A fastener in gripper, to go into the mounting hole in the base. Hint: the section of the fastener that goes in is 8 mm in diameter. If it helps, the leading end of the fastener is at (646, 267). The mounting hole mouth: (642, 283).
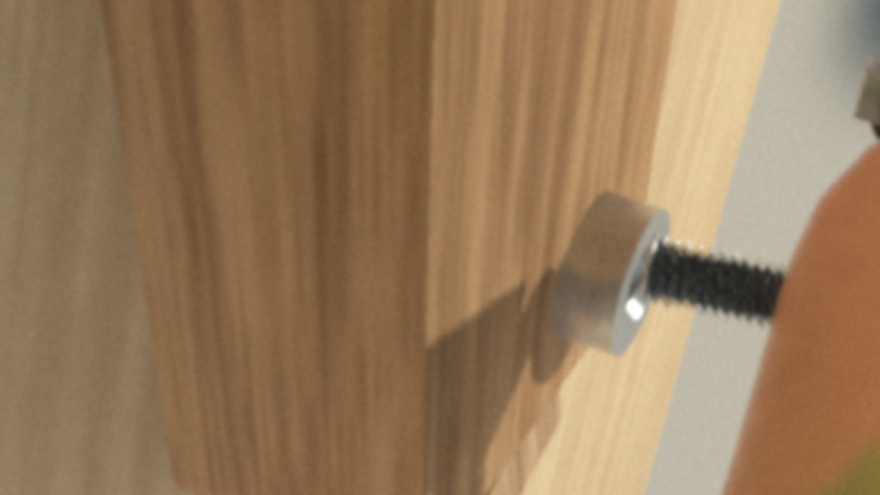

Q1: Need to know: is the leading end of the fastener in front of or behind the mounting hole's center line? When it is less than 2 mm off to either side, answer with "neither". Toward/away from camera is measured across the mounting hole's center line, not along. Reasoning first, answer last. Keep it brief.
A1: Tip at (646, 267), mounting hole at (642, 283)
Gap along the axis ≈ 2.0 mm
Pushed straight in, it lands at (629, 262)
Its miss has a component of 18.4 px toward the viewer
Scale that way ≈ 1.99 px/mm
Offset = 18.4 / 1.99 = 9.2 mm
Answer: In front

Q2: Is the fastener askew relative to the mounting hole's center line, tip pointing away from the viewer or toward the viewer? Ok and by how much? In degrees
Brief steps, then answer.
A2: Tip at (646, 267)
10 mm back along its center line: (737, 288)
If it were straight, that would be at (734, 296)
The difference has a component of 1.6 px away from the viewer
At about 1.2 px/mm, that's 1.6 / 1.2 = 1.3 mm
Its back end leans asin(1.3 / 10) = 7° that way, so its tip points toward the viewer
Answer: 7° toward

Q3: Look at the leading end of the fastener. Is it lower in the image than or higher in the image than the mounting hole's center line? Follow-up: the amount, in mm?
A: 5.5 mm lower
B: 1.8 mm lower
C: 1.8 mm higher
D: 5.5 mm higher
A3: C

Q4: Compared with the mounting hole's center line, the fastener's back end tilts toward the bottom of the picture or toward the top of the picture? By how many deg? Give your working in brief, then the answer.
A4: Tip at (646, 267)
10 mm back along its center line: (737, 288)
If it were straight, that would be at (734, 296)
The difference has a component of 8.4 px toward the top of the picture
At about 9.23 px/mm, that's 8.4 / 9.23 = 0.9 mm
Its back end leans asin(0.9 / 10) = 5° that way, so its tip points toward the bottom of the picture
Answer: 5° up

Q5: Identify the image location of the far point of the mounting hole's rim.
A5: (649, 285)

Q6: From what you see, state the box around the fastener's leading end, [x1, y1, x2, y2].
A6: [638, 233, 655, 302]

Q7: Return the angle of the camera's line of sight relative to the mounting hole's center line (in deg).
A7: 78
